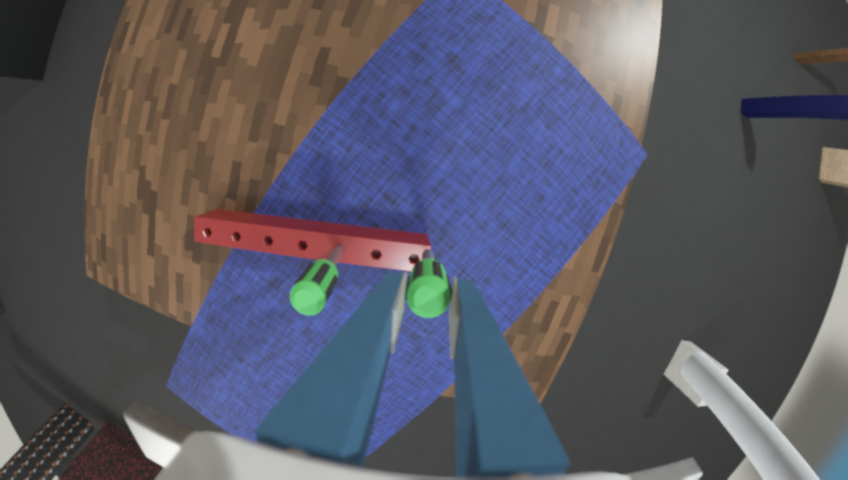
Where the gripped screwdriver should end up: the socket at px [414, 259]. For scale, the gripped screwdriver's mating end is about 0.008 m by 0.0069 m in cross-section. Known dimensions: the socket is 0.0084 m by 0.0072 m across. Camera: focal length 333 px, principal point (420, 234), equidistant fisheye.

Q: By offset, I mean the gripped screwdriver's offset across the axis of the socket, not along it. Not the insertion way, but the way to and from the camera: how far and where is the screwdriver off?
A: 5.8 mm too close to the camera

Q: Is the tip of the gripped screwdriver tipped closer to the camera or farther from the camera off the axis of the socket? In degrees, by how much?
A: 7° farther

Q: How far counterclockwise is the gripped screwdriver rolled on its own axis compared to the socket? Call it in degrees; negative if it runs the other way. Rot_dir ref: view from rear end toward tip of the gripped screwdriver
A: 3

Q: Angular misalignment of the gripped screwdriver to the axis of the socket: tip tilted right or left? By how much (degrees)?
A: 3° right

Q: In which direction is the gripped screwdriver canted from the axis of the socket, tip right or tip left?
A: right
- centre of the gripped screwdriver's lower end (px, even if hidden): (427, 253)
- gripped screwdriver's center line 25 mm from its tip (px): (427, 261)
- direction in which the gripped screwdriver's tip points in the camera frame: [0.02, -0.13, 0.99]
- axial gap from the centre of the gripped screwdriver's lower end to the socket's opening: 0.0123 m
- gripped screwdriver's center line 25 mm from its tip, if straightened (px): (430, 265)
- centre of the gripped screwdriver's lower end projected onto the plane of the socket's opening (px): (426, 249)
